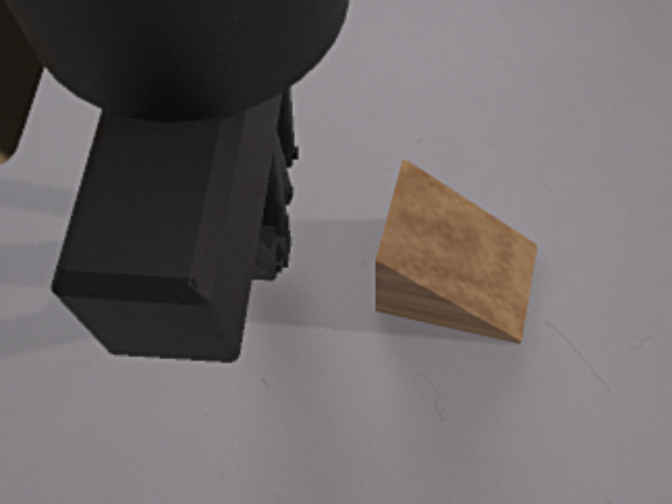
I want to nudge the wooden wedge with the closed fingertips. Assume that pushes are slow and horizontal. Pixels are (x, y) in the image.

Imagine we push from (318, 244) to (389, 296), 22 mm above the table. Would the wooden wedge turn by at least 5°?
Yes.
